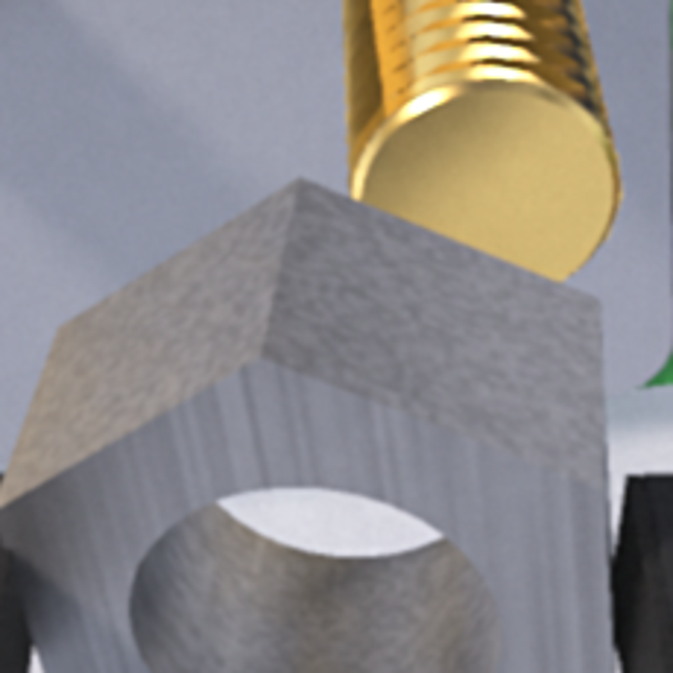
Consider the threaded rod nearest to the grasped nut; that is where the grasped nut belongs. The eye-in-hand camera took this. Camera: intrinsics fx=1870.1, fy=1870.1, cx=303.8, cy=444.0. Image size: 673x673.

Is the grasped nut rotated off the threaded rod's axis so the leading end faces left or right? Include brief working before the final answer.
Leading end at (342, 434)
20 mm back along its center line: (313, 625)
If it were straight, that would be at (347, 631)
The difference has a component of 33.2 px left
At about 15.23 px/mm, that's 33.2 / 15.23 = 2.2 mm
Its back end leans asin(2.2 / 20) = 6° that way, so its leading end points right
Answer: Right
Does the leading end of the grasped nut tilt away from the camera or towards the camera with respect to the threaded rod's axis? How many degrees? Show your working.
If it were straight, the grasped nut would be seen about 40° from end-on
It's seen about 39° from end-on
Its back end leans 40 - 39 = 1° towards the camera, so its leading end points away from the camera
Answer: Away, 1°
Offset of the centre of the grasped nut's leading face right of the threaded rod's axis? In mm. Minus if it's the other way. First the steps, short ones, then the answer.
Leading end at (342, 434), threaded rod at (486, 202)
Gap along the axis ≈ 30.4 mm
Pushed straight on, it lands at (337, 206)
Its miss has a component of 148.9 px left
Scale that way ≈ 11.66 px/mm
Offset = 148.9 / 11.66 = 12.8 mm
Answer: -12.8
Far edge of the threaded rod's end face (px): (491, 304)
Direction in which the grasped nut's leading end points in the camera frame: [0.11, -0.63, 0.77]
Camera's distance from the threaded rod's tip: 16.3 cm
